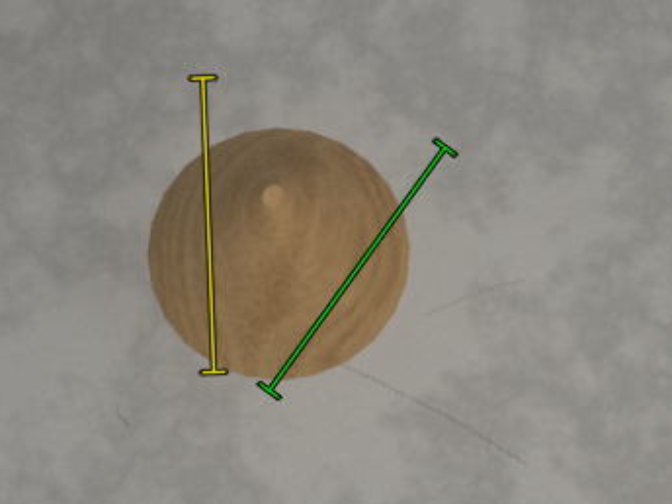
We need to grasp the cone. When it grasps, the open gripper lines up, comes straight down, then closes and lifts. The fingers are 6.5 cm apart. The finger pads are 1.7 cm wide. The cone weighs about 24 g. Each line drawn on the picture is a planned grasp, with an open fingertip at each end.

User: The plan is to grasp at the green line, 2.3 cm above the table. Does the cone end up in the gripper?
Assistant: No
